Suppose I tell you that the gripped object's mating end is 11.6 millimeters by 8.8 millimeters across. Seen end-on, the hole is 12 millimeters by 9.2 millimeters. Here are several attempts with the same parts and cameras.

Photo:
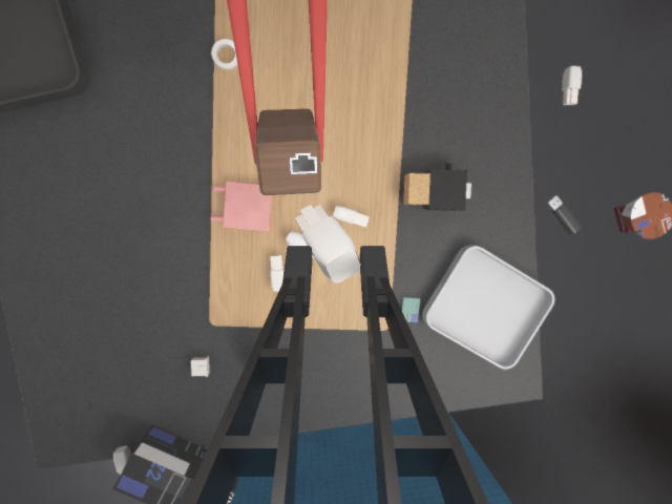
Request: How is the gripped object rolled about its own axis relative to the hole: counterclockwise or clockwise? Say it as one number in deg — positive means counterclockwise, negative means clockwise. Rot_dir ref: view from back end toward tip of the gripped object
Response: 21
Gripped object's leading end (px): (310, 217)

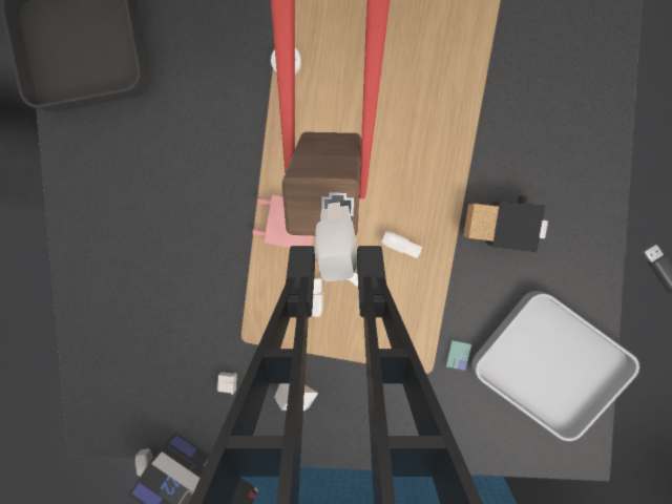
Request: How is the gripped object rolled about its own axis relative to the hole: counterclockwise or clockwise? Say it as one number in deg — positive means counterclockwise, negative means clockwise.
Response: 10
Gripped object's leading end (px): (336, 213)

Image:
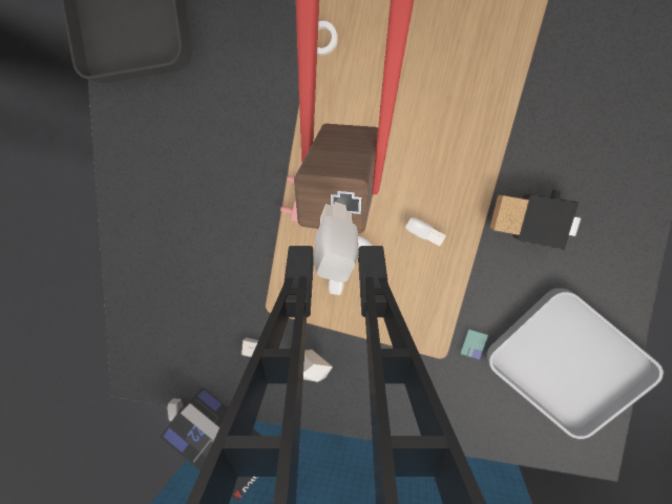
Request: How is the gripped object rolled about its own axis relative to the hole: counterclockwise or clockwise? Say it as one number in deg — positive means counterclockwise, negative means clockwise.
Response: -20
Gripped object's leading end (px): (335, 213)

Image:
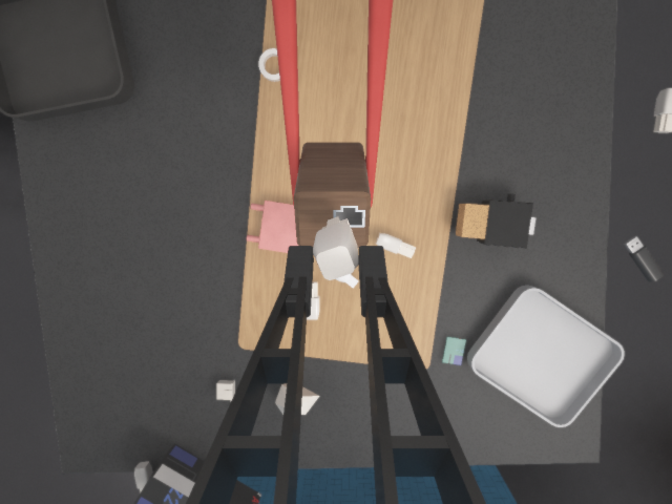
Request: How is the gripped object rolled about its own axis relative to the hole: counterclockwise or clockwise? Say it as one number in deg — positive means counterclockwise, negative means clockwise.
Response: 21
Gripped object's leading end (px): (337, 229)

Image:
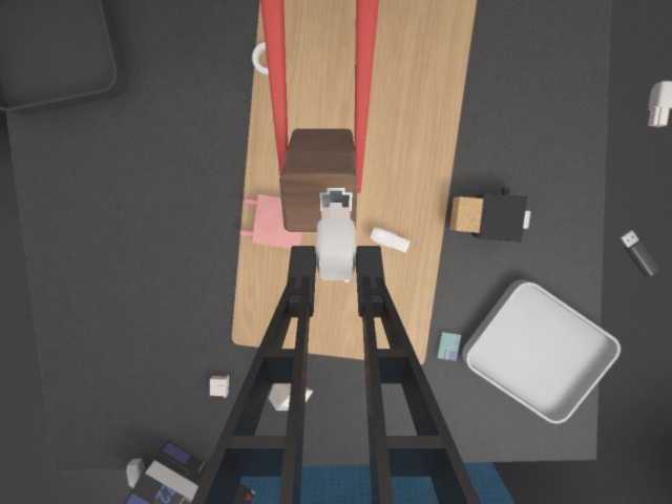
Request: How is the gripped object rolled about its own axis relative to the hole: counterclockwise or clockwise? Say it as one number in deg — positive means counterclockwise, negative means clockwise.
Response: 0
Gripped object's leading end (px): (336, 213)

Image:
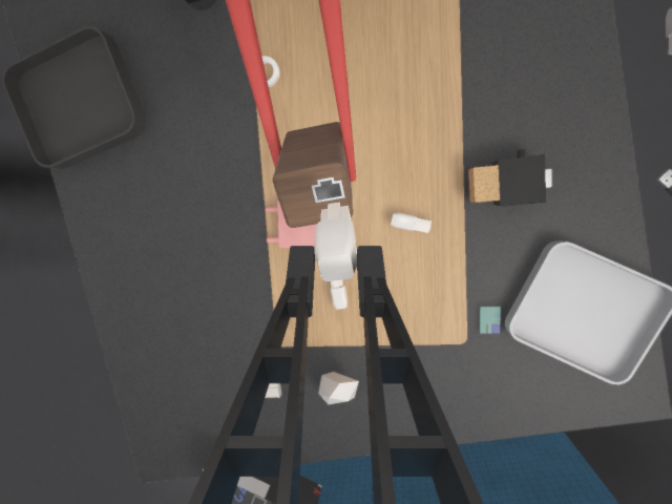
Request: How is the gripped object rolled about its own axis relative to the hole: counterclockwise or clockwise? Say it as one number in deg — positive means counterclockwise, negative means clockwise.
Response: -1
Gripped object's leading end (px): (336, 213)
